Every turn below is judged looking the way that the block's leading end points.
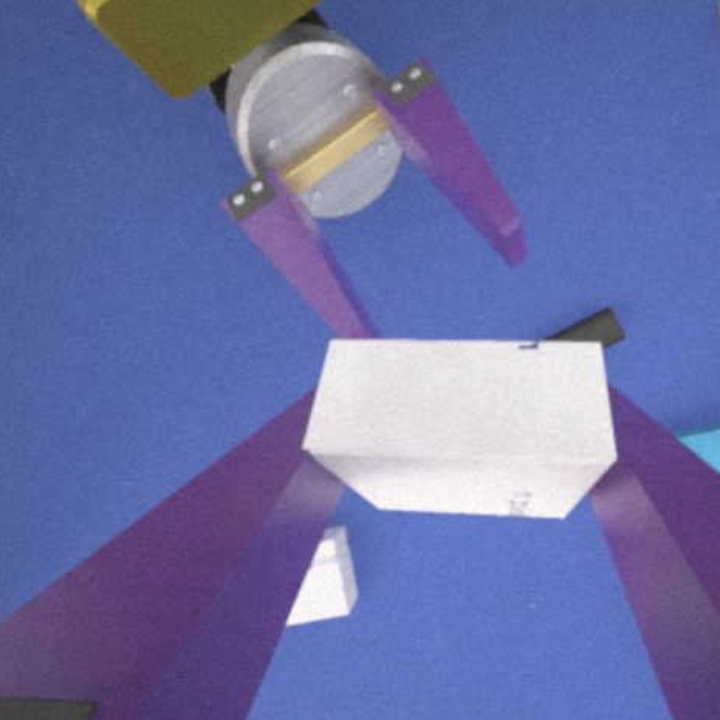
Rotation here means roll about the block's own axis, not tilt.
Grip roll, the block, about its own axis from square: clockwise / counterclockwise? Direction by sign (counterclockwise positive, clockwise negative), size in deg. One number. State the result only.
4
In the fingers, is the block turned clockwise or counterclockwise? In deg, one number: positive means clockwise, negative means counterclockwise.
-4
